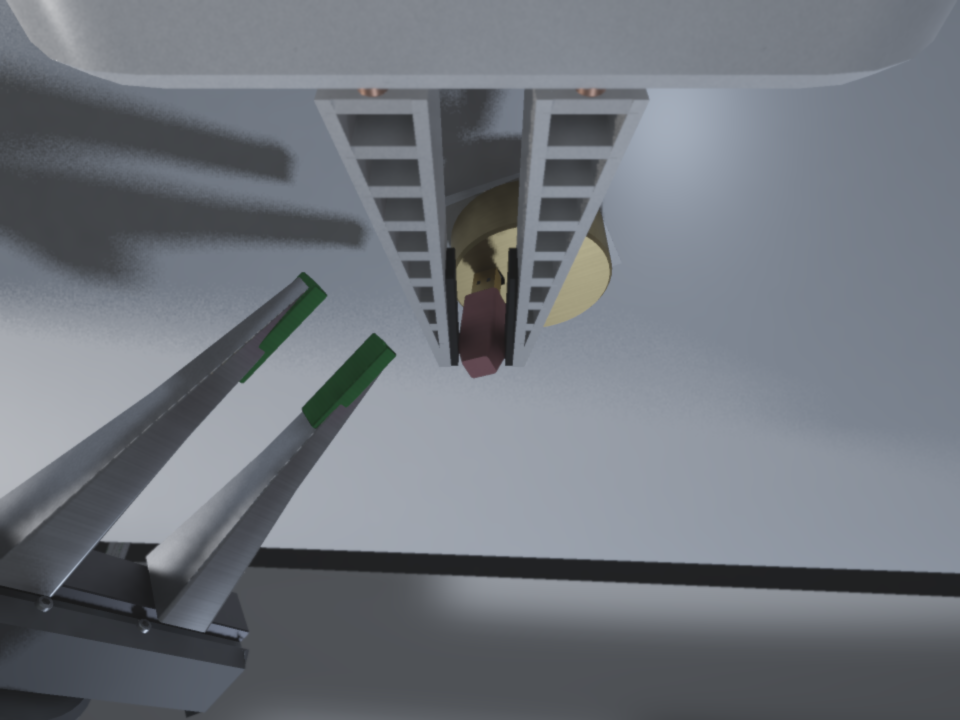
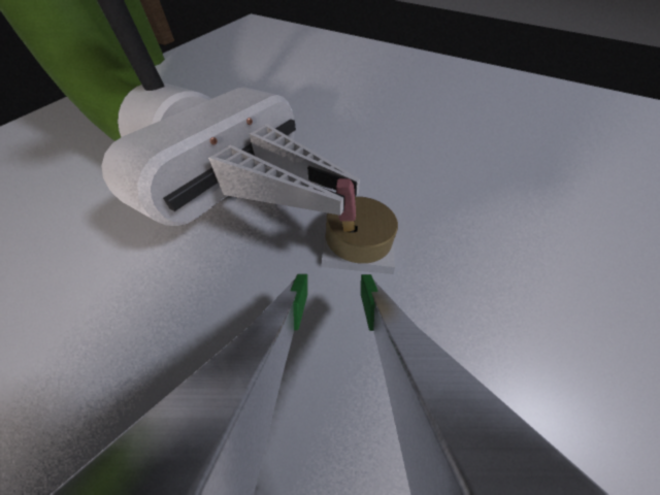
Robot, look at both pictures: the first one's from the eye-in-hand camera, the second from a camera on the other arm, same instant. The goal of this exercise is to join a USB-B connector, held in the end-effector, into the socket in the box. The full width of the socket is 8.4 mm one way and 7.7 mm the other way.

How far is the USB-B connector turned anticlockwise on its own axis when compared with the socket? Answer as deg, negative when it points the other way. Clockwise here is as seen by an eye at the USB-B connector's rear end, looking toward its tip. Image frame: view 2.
-2
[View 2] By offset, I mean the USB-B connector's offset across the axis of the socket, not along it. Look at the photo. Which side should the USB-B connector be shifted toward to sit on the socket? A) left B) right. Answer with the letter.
B
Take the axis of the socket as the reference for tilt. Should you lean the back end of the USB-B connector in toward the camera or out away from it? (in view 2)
away
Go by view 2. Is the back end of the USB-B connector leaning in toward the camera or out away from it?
toward
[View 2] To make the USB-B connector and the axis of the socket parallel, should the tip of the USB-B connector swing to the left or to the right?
Left
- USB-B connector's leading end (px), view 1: (489, 278)
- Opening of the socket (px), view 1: (492, 280)
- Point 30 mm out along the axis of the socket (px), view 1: (496, 353)
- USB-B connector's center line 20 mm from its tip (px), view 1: (484, 319)
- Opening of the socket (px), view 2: (352, 228)
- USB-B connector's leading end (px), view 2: (349, 227)
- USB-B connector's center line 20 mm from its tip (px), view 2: (346, 207)
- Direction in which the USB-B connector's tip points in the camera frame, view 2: [0.13, 0.65, 0.75]
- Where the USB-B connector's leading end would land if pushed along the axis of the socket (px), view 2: (349, 228)
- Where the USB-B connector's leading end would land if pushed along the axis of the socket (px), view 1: (489, 276)
